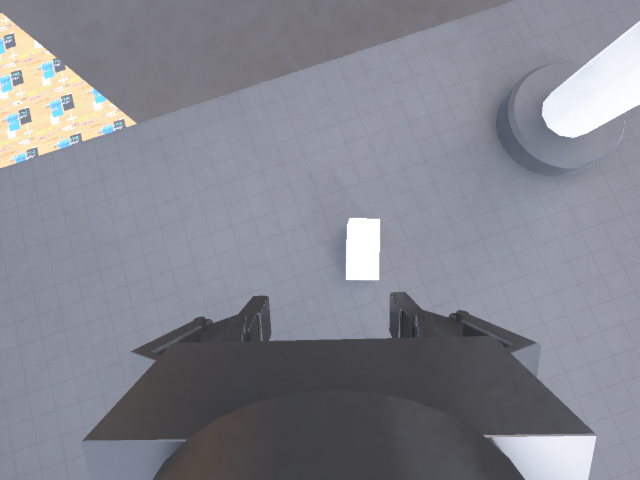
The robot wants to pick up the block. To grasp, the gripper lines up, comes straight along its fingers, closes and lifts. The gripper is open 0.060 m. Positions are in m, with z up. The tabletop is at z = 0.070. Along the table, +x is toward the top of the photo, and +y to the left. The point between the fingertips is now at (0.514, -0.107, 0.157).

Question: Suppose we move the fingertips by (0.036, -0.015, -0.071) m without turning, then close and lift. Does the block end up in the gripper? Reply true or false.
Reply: true
